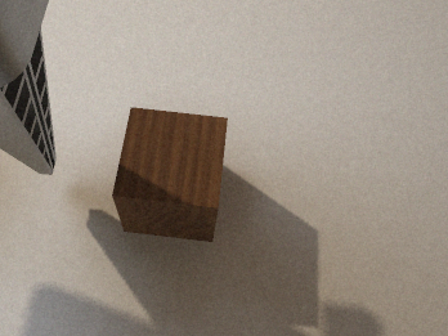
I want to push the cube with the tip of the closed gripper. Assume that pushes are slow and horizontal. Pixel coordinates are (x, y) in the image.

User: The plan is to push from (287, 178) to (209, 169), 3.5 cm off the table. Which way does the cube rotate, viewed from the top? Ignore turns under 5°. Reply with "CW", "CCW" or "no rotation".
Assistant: no rotation
